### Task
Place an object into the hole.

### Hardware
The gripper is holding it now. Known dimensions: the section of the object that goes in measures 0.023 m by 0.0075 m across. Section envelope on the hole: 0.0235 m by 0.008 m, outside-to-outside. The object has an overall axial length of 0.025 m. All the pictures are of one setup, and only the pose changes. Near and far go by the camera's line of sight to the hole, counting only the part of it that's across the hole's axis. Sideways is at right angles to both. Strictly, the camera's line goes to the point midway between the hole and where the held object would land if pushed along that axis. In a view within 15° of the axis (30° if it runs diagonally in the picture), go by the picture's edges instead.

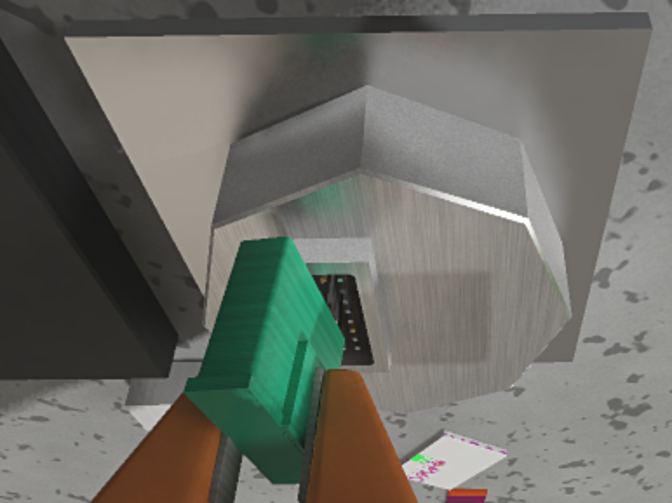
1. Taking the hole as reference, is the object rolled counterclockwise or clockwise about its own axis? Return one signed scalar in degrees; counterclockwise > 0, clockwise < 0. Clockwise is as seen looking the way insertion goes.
10

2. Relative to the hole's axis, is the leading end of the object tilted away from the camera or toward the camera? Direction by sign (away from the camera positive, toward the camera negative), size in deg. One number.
1

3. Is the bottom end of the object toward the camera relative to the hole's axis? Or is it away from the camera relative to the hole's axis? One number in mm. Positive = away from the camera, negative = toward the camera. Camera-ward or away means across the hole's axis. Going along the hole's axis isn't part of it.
-6.8

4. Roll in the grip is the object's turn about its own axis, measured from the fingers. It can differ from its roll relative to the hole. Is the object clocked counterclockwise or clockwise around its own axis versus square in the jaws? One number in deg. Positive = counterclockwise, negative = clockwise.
10

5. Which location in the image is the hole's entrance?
(340,324)

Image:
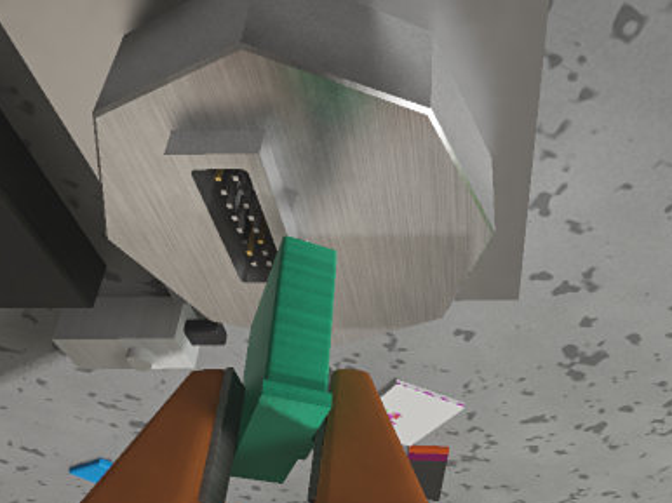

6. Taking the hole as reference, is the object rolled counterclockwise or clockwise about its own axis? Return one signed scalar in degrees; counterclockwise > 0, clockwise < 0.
-27

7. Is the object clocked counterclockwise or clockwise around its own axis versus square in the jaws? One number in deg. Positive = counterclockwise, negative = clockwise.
-27

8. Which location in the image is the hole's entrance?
(244,231)

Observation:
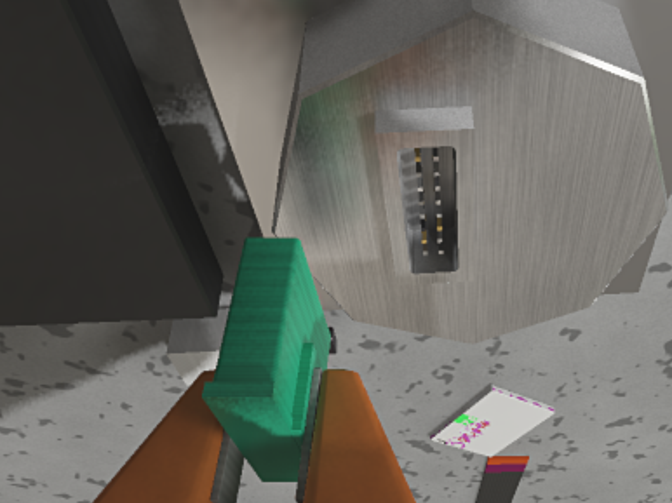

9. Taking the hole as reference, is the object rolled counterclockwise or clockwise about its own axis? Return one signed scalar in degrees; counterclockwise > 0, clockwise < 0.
0

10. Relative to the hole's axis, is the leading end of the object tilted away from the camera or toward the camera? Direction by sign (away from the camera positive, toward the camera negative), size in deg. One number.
-3

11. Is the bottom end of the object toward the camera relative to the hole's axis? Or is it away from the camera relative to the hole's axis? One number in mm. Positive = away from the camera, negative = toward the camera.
9.2

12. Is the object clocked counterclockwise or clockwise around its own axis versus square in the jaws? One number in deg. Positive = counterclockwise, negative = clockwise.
0

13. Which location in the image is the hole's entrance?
(430,216)

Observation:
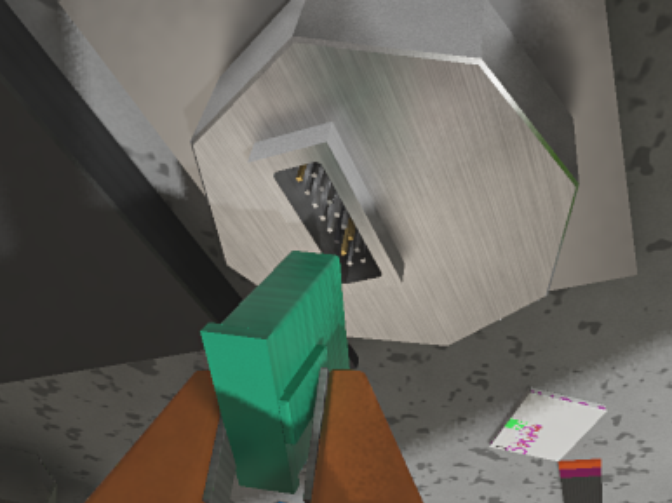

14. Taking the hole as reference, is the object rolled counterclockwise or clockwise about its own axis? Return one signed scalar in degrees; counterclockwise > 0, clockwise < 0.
-17

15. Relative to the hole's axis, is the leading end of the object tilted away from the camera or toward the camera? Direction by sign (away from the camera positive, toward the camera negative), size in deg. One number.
15

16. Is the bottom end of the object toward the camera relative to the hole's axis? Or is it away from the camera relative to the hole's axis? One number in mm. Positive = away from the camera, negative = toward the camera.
6.1

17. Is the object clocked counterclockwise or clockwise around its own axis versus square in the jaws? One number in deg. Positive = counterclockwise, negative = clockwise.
-2

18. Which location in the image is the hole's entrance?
(331,228)

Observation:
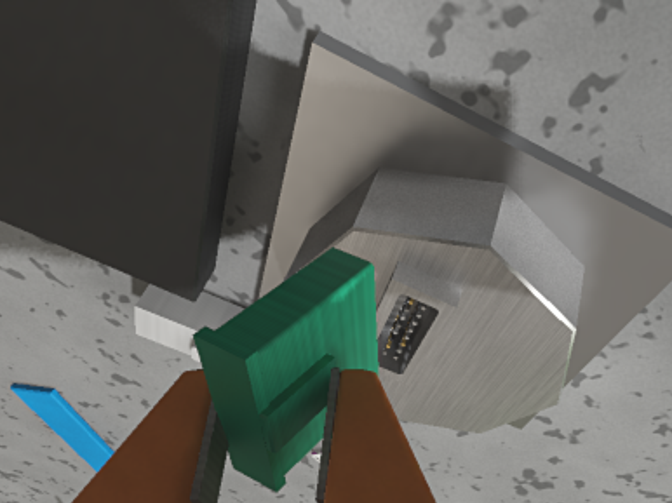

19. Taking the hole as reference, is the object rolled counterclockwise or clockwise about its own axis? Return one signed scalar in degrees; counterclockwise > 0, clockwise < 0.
23

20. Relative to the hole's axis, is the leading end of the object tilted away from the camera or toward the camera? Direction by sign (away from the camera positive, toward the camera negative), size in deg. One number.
4

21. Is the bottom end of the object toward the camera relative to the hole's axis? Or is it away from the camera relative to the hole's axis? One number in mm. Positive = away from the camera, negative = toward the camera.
-22.4

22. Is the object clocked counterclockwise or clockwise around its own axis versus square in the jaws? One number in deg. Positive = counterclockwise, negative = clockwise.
-5

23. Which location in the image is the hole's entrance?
(401,337)
